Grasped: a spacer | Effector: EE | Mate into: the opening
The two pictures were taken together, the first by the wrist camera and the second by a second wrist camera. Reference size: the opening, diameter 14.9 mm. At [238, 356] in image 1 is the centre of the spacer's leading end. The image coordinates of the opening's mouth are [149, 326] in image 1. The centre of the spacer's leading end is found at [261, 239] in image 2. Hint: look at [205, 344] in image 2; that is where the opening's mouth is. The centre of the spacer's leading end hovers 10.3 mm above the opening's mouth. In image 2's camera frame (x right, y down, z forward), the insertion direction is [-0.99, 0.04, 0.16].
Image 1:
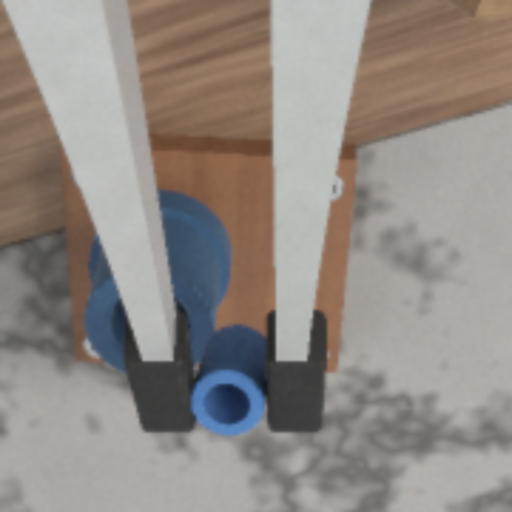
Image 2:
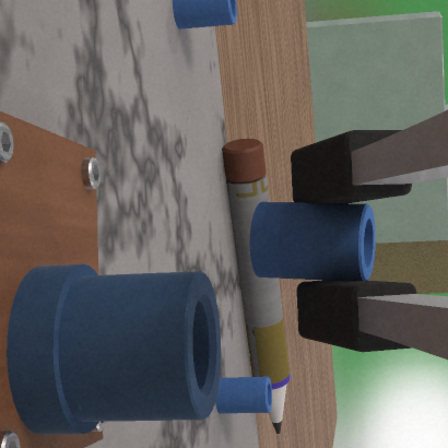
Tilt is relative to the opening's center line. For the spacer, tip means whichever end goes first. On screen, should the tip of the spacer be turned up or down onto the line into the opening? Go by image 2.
down

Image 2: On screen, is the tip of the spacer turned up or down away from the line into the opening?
up

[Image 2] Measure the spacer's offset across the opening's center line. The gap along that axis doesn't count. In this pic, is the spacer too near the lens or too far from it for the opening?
Too near

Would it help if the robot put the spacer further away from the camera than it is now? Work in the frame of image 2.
Yes

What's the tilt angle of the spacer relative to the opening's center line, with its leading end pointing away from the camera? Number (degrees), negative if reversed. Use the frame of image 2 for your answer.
7

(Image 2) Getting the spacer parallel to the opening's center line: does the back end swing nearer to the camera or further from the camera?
Further
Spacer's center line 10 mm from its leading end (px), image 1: [232, 382]
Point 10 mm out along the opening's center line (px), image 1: [144, 357]
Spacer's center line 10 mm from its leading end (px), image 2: [320, 241]
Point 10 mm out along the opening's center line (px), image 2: [264, 343]
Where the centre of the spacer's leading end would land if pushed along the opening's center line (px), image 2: [200, 242]
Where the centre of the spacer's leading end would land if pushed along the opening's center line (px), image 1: [240, 324]

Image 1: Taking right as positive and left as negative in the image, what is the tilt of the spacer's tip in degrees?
5°

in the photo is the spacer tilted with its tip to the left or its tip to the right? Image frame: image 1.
right

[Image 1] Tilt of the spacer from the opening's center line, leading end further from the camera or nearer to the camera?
Further

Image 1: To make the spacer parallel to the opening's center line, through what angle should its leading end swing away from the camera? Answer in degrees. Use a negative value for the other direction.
-7

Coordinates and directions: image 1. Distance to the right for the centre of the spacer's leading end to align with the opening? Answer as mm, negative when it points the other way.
-17
